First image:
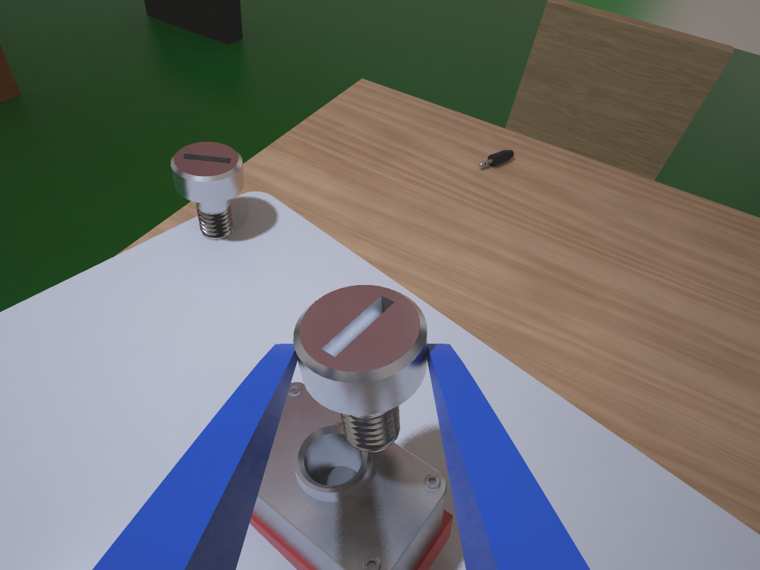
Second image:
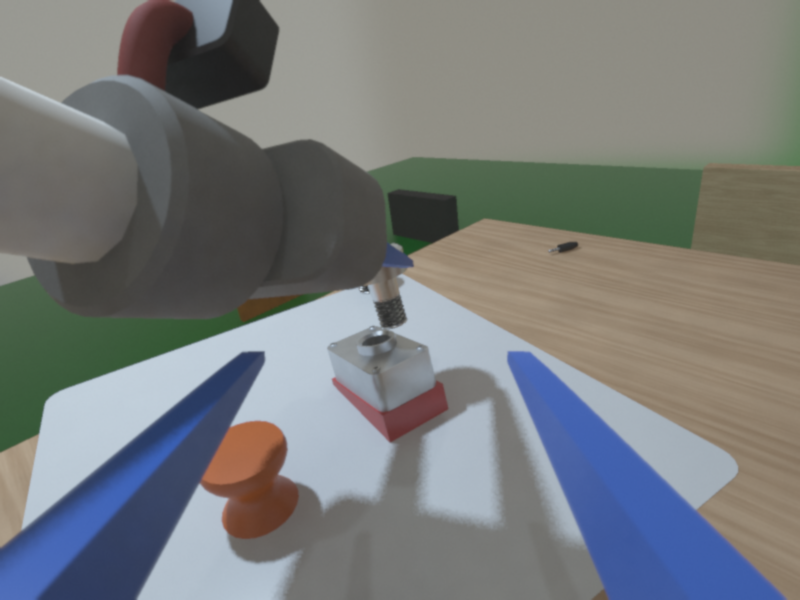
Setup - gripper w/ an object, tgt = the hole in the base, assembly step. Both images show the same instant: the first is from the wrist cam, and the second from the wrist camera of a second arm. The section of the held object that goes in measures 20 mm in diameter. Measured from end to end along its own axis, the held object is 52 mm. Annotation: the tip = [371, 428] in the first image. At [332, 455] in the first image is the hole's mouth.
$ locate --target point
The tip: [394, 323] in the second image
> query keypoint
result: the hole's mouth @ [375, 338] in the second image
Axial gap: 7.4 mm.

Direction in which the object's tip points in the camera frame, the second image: [0.26, 0.92, 0.29]
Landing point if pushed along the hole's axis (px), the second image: [396, 333]
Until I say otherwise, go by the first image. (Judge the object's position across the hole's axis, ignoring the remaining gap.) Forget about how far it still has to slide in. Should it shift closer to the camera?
Yes
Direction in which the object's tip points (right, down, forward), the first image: [0.06, 0.75, 0.66]
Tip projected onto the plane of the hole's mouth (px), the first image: [372, 440]
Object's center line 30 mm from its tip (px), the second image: [382, 282]
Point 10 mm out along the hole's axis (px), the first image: [330, 439]
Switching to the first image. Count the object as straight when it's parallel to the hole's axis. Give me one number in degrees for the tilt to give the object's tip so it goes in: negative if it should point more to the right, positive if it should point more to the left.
+2.3°
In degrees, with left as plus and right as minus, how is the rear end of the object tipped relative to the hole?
+2.3°
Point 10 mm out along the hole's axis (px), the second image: [372, 325]
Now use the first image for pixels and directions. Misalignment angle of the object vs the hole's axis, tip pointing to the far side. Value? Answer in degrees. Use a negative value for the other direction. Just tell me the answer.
0.6
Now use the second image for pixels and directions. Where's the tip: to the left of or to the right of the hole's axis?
Right
